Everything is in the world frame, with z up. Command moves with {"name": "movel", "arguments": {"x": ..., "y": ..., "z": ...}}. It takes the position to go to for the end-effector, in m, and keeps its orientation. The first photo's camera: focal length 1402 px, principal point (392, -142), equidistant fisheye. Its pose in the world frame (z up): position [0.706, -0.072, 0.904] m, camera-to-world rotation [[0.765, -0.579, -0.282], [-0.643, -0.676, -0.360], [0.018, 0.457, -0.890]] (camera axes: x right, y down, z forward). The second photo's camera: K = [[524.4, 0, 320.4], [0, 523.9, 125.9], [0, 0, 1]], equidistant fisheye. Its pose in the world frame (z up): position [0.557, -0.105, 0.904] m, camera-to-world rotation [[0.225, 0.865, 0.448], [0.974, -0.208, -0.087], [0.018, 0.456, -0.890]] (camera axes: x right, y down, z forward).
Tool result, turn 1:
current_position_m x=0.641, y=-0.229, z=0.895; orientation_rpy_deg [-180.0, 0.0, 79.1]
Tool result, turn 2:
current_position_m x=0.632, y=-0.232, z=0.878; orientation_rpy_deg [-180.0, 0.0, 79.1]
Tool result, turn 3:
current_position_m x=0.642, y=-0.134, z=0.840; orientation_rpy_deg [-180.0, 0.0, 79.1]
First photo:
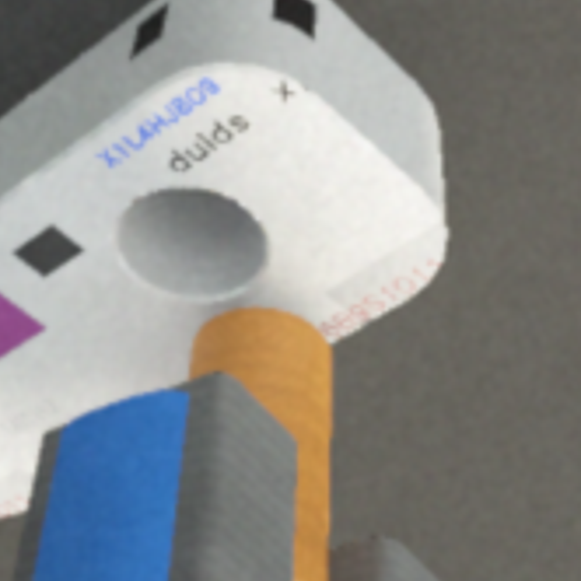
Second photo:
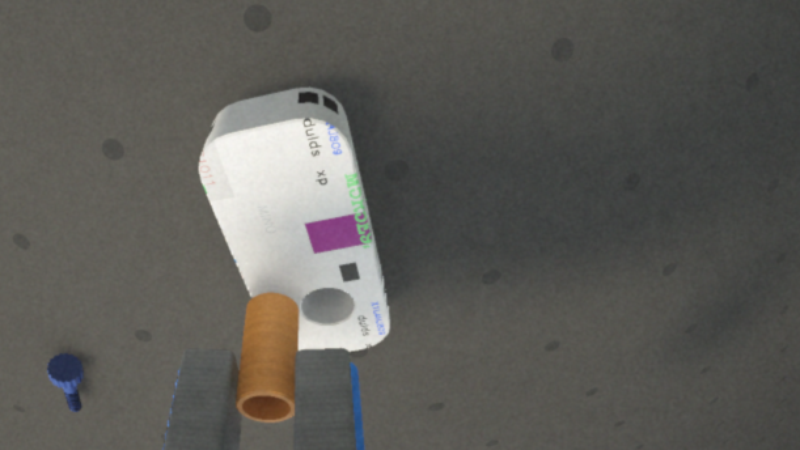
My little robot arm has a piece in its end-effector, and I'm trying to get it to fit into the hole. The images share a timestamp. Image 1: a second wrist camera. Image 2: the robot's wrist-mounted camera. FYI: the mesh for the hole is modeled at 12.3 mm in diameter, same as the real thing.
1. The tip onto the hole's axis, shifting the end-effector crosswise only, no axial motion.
{"name": "movel", "arguments": {"x": 0.645, "y": -0.122, "z": 0.840}}
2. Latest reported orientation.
[-180.0, 0.0, 79.1]
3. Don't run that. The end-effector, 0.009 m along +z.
{"name": "movel", "arguments": {"x": 0.642, "y": -0.134, "z": 0.849}}
